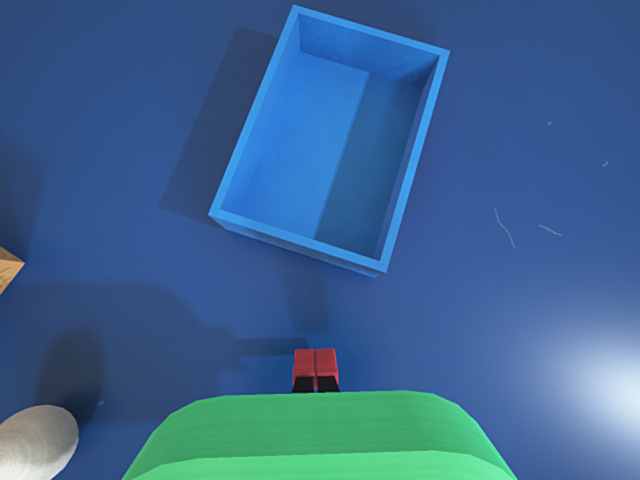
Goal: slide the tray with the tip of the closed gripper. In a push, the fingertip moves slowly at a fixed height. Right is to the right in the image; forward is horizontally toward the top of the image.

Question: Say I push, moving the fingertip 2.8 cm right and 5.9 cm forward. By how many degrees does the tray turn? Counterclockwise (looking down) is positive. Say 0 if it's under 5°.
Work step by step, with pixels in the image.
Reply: The push goes from [315, 356] to [371, 233].
In the image, it goes mostly up.
The center of mass is at [333, 146].
The push's line passes right of the center of mass.
Pushing up, right of the center of mass, turns it counterclockwise.
Answer: 13
